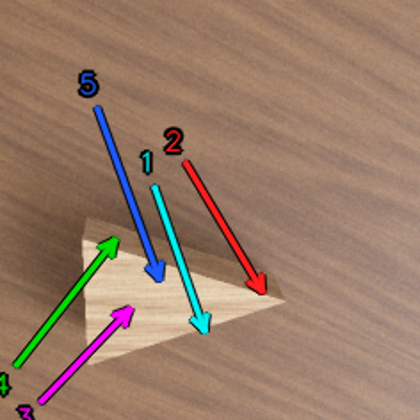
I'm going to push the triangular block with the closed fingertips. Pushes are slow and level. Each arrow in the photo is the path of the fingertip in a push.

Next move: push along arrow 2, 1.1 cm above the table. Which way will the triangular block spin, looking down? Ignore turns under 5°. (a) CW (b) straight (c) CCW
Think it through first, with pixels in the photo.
The push goes from (185, 163) to (262, 291).
In the photo, it goes mostly down.
The center of mass is at (151, 288).
The push's line passes right of the center of mass.
Pushing down, right of the center of mass, turns it clockwise.
Answer: a
